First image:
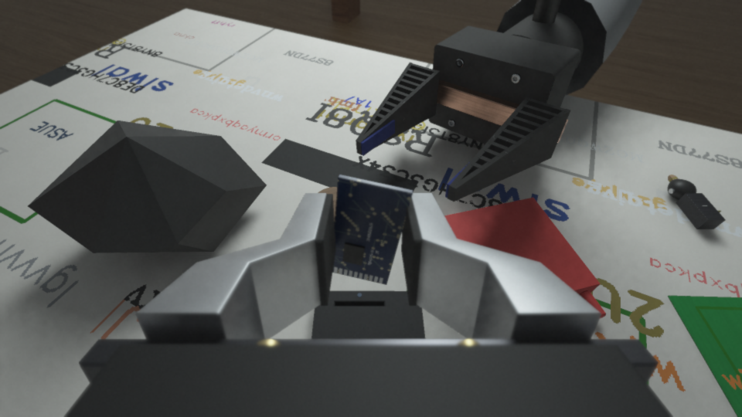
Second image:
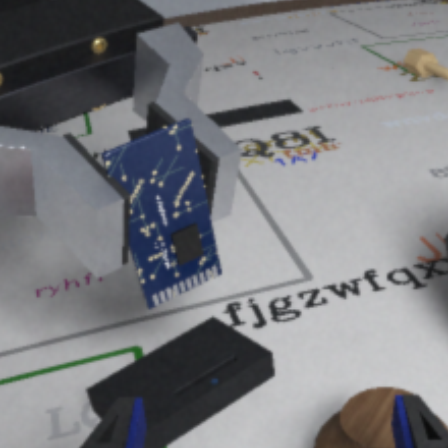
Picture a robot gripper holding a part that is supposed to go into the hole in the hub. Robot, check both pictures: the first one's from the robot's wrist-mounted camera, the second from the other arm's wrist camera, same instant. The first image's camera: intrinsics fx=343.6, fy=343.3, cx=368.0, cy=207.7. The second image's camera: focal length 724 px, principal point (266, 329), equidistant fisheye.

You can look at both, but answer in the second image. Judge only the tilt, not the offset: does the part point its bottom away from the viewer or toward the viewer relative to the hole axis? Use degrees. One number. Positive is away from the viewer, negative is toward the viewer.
8.1
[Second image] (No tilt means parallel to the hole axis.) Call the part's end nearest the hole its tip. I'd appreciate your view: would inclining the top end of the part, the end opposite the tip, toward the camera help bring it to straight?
No
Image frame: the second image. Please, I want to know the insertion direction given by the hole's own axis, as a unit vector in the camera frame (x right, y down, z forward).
[0.10, 0.81, 0.59]
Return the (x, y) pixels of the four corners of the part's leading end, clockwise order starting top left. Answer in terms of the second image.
(146, 306), (219, 271), (222, 274), (149, 310)
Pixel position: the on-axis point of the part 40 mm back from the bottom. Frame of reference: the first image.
(372, 203)
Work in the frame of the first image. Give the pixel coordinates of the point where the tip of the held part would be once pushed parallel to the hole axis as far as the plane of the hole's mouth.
(359, 308)
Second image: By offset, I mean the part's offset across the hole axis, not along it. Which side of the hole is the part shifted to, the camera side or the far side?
The far side, 1.9 mm.
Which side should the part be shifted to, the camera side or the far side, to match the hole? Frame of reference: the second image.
The camera side, 1.9 mm.
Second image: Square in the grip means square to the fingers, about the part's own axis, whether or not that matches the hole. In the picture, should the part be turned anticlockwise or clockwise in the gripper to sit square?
anticlockwise
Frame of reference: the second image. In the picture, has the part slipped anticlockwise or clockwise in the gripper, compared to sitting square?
clockwise
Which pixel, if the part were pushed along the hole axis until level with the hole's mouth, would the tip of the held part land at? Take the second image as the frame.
(200, 372)
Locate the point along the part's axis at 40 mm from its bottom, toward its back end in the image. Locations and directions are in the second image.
(153, 165)
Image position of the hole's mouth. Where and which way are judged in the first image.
(359, 303)
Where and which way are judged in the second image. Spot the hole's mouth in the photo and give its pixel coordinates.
(205, 375)
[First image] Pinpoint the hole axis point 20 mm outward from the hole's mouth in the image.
(358, 282)
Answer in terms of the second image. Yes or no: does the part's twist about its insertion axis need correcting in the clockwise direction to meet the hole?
No
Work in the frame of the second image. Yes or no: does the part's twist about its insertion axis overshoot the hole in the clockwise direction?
Yes
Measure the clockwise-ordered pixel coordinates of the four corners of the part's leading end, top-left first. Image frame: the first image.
(331, 269), (387, 281), (386, 285), (330, 272)
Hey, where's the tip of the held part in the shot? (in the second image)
(185, 290)
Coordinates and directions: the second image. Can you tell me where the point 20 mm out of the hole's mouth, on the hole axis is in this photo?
(195, 319)
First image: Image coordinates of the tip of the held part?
(358, 277)
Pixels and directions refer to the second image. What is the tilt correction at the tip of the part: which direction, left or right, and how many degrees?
Left, 2.9°
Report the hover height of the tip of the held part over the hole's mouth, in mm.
28.8 mm
